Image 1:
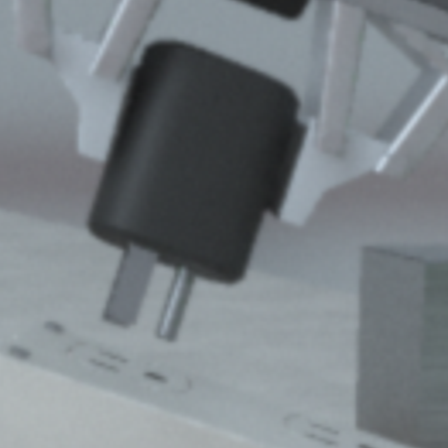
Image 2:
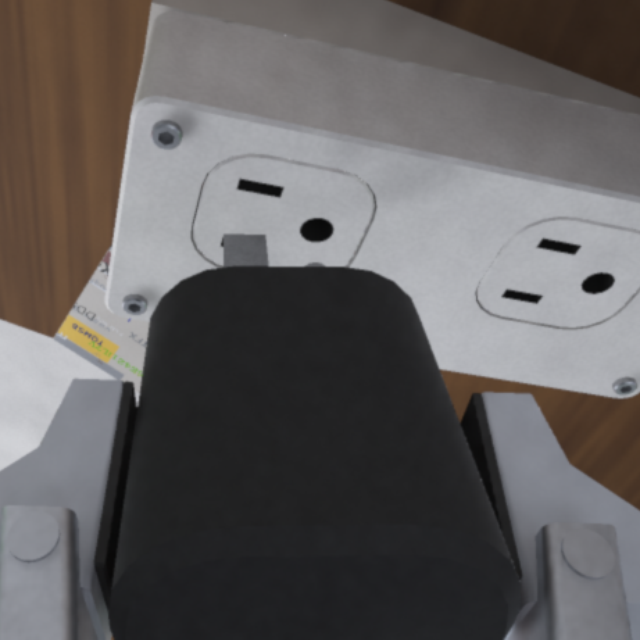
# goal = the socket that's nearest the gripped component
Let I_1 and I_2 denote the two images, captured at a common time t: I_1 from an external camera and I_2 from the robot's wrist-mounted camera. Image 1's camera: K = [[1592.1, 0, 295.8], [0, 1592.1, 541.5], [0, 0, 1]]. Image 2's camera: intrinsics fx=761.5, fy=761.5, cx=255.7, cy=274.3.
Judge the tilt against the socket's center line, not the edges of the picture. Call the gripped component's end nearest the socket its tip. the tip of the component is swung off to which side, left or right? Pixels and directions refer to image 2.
left
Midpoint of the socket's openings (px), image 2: (281, 223)
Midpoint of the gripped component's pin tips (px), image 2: (276, 273)
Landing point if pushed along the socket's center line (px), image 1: (127, 369)
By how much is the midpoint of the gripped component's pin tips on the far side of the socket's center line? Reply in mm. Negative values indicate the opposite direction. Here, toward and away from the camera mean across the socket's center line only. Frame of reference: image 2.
2.1
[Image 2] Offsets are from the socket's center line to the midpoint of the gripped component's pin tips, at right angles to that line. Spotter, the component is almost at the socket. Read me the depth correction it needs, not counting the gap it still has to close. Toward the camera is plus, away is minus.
+2.1 mm
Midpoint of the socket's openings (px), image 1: (130, 368)
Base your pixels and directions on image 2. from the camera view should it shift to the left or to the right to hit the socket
to the right
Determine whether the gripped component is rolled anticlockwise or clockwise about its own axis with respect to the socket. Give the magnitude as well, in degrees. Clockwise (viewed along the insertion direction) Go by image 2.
12° anticlockwise
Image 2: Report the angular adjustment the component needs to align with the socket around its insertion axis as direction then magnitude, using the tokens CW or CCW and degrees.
CW 12
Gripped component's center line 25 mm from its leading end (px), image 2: (288, 376)
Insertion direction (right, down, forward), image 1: [-0.32, 0.91, 0.27]
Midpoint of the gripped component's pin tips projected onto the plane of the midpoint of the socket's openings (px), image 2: (276, 233)
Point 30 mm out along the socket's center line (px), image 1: (170, 240)
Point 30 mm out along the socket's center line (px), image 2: (283, 374)
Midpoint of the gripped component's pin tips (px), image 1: (139, 330)
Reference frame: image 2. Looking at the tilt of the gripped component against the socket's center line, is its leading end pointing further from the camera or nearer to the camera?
Further
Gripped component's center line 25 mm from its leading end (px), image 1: (174, 223)
